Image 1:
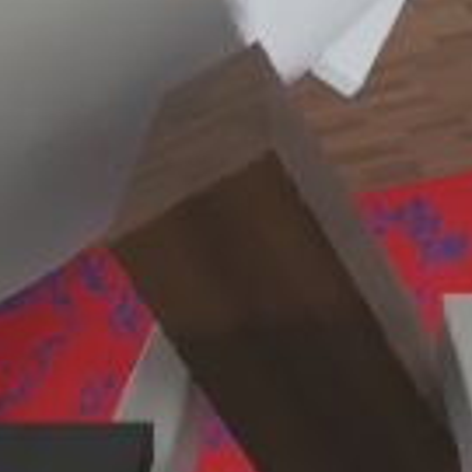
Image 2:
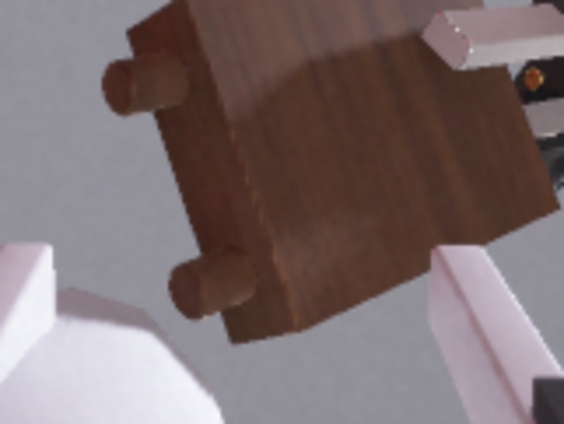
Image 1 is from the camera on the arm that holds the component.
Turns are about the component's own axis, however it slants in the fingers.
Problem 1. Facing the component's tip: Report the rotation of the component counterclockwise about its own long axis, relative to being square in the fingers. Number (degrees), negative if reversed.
-30.0
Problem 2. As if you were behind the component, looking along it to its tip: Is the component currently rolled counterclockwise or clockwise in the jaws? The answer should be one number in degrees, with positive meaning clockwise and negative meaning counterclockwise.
-30.0
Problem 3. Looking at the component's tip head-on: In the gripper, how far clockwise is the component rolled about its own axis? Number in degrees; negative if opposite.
30.0
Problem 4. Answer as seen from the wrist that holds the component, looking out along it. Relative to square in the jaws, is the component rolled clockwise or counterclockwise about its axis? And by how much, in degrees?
counterclockwise, 30.0°
